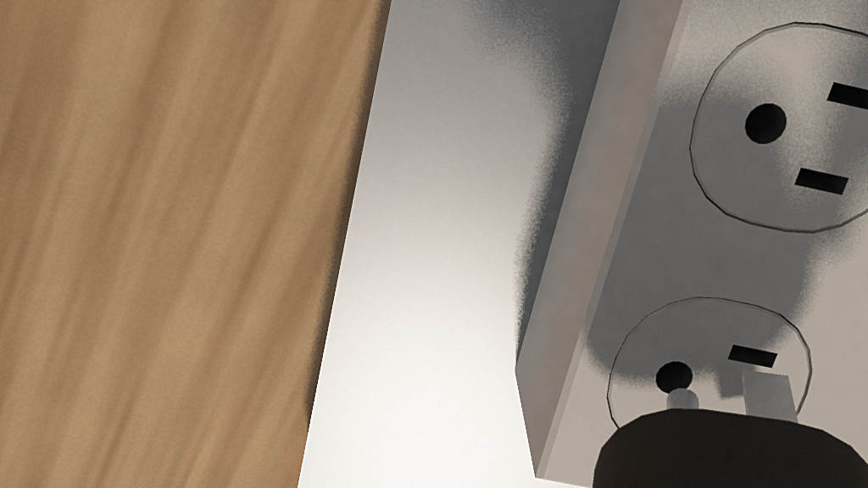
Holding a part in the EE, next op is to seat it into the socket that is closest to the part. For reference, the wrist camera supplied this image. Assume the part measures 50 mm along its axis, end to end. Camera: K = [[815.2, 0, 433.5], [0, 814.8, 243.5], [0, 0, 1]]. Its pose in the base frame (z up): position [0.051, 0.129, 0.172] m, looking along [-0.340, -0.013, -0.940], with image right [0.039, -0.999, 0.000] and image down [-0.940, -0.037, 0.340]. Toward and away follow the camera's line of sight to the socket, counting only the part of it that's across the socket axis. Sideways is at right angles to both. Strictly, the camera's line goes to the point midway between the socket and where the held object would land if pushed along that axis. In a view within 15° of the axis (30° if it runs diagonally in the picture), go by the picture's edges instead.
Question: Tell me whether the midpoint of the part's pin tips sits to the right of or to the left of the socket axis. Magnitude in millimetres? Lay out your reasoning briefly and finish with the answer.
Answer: Tip at [722, 404], socket at [709, 384]
Gap along the axis ≈ 6.1 mm
Pushed straight in, it lands at [709, 384]
Its miss has a component of 0.6 px to the right
Scale that way ≈ 6.33 px/mm
Offset = 0.6 / 6.33 = 0.1 mm
So: 0.1 mm right
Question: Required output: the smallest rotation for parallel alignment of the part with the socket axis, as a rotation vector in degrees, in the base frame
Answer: [14, 8, 0]
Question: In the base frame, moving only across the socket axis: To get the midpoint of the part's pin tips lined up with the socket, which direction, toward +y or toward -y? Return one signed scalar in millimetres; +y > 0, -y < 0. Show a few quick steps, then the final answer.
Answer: Move to the right ≈ -0.1 mm, along [0.59, -0.81, 0.00]
Move away from the viewer ≈ 0.0 mm, along [-0.81, -0.59, 0.00]
y: -0.1 × -0.81 + 0.0 × -0.59 = 0.1 mm
So: 0.1
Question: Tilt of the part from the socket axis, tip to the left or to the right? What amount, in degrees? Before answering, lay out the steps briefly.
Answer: Tip at [722, 404]
10 mm back along its center line: [725, 447]
If it were straight, that would be at [745, 441]
The difference has a component of 19.8 px to the left
At about 7.12 px/mm, that's 19.8 / 7.12 = 2.8 mm
Its back end leans asin(2.8 / 10) = 16° that way, so its tip points to the right
So: 16 degrees right
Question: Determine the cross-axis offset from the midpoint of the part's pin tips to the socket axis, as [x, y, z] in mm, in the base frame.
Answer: [0.0, 0.1, 0.0]
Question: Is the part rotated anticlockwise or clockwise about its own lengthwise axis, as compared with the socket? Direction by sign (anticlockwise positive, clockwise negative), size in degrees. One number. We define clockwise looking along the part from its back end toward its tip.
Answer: 12
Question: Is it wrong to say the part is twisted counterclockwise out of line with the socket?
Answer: No
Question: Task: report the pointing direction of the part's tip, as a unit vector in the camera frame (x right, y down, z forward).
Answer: [0.25, -0.45, 0.86]
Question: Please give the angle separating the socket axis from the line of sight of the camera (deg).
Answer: 34
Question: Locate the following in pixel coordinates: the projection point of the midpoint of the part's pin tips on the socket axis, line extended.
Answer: [721, 404]
